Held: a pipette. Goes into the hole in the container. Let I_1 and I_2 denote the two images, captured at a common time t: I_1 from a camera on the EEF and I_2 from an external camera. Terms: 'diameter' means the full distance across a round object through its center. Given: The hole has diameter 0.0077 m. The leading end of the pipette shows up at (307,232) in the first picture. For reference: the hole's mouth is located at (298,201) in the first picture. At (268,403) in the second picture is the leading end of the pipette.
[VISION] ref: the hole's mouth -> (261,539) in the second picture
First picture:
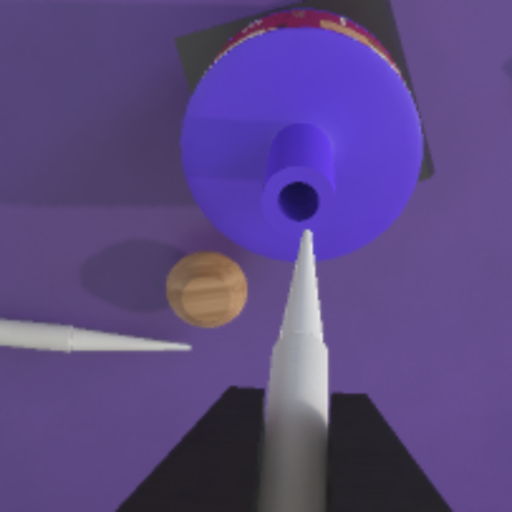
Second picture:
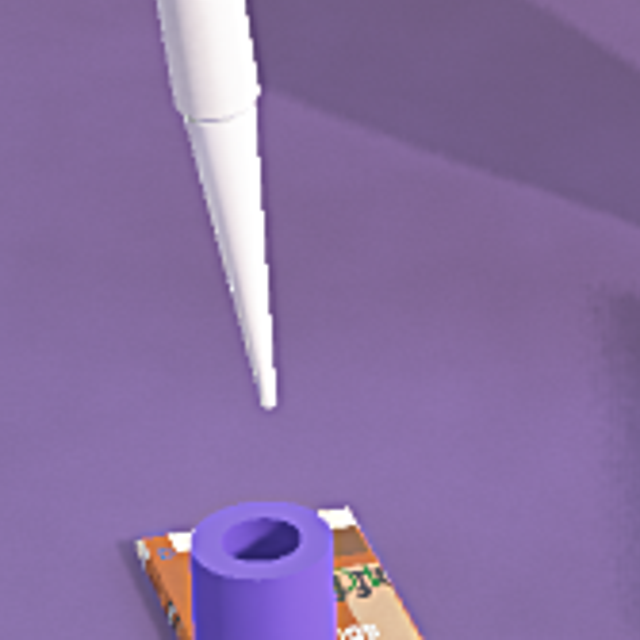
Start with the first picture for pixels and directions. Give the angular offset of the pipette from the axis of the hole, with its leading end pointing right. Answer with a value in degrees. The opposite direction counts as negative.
1

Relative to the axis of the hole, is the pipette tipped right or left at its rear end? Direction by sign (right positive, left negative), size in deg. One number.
-1
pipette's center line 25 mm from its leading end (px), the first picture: (302,316)
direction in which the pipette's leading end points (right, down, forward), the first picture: [-0.01, -0.32, 0.95]
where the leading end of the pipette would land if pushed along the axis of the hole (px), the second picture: (273,546)
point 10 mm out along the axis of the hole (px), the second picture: (258,449)
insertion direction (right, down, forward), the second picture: [-0.01, 0.94, 0.34]

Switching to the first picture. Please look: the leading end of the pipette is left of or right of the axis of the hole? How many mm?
1.7 mm right
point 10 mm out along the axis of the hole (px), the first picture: (297,219)
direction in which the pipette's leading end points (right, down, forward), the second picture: [0.09, 0.89, 0.45]

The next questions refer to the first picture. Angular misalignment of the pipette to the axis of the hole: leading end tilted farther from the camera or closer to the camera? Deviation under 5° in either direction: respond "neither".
closer

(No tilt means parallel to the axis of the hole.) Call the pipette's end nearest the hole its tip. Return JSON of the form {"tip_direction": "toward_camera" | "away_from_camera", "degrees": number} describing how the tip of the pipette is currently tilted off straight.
{"tip_direction": "toward_camera", "degrees": 9}
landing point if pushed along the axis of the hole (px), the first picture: (307,203)

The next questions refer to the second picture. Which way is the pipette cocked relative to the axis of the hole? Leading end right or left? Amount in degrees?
6° right

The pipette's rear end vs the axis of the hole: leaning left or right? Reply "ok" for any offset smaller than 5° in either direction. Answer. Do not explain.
left
